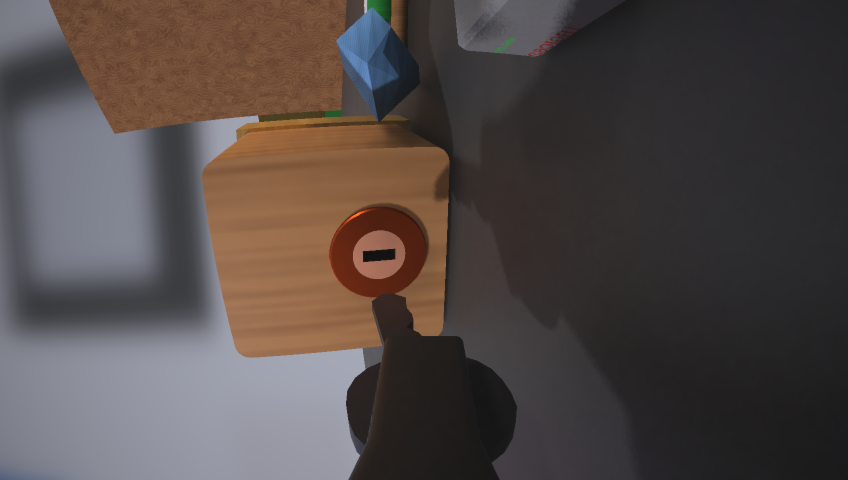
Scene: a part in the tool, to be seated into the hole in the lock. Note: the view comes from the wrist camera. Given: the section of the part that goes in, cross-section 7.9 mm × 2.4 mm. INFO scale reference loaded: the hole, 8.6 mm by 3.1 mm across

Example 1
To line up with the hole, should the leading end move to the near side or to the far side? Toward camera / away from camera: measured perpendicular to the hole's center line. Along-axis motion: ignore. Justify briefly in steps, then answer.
Leading end at (387, 298), hole at (379, 255)
Gap along the axis ≈ 16.1 mm
Pushed straight in, it lands at (377, 268)
Its miss has a component of 11.6 px to the far side
Scale that way ≈ 3.42 px/mm
Offset = 11.6 / 3.42 = 3.4 mm
Answer: Near side
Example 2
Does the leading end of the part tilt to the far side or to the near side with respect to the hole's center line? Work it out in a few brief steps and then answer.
If it were straight, the part would be seen about 31° from end-on
It's seen about 28° from end-on
Its rear end leans 31 - 28 = 3° to the near side, so its leading end points to the far side
Answer: Far side
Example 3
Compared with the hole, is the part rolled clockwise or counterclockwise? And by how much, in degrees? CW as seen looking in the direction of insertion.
0°
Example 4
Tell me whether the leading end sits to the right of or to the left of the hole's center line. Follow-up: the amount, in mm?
Left, 1.6 mm
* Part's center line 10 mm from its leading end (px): (395, 319)
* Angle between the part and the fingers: 14°
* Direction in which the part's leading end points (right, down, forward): [-0.24, -0.31, 0.92]
